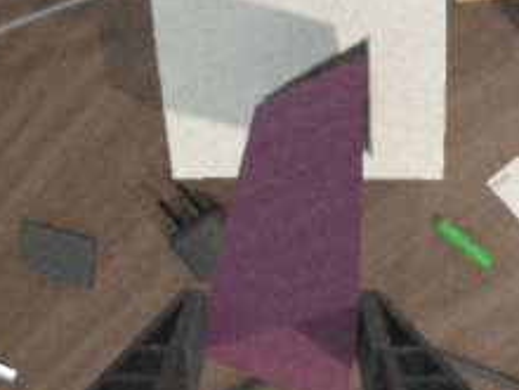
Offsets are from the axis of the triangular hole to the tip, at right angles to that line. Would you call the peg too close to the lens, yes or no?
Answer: No

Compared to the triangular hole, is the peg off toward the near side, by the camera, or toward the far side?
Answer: Toward the far side, 1 mm.

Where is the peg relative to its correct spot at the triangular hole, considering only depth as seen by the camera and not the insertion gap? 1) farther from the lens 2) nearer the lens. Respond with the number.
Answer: 1

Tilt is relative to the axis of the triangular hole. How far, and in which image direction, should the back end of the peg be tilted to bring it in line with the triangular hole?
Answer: 8° to the left

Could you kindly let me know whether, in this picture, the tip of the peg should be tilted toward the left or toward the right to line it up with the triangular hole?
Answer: The tip should be tilted toward the right.

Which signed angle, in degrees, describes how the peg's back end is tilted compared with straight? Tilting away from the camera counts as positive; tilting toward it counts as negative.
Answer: +17°

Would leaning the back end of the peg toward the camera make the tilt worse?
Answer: No

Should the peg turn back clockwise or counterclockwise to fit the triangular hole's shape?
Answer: counterclockwise
